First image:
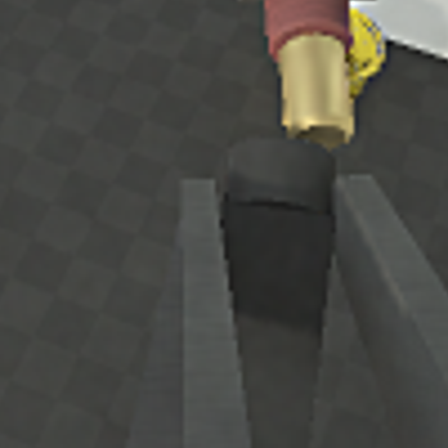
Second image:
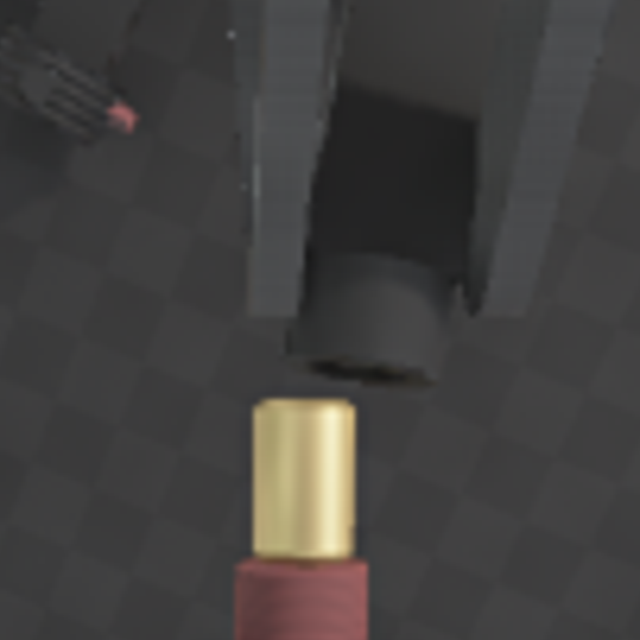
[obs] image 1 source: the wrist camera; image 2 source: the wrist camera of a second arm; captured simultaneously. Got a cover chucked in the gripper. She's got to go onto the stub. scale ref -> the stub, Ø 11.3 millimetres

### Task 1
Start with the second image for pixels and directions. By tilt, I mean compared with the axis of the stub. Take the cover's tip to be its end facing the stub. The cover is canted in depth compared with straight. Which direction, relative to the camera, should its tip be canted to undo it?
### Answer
Away from the camera

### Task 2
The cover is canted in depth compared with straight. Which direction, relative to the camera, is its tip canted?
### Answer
Toward the camera

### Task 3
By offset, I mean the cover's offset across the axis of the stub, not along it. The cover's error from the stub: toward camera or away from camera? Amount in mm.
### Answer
Away from camera, 2.0 mm.

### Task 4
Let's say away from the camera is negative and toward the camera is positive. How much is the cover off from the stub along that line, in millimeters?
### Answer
-2.0 mm

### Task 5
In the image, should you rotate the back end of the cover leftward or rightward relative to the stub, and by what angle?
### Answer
Leftward, 9°

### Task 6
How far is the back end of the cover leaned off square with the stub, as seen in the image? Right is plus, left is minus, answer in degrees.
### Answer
9°
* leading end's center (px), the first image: (283, 156)
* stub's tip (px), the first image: (320, 137)
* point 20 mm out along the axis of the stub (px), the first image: (332, 248)
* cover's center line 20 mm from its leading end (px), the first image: (270, 272)
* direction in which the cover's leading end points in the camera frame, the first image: [0.14, -0.90, 0.41]
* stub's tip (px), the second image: (304, 398)
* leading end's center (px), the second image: (359, 373)
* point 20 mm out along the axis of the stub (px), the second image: (306, 215)
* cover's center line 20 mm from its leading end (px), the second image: (388, 197)
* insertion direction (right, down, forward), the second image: [0.00, 0.99, 0.11]
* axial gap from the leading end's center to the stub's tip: 2.8 mm
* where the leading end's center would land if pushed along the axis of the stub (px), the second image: (359, 398)
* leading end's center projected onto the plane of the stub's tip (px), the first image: (282, 142)
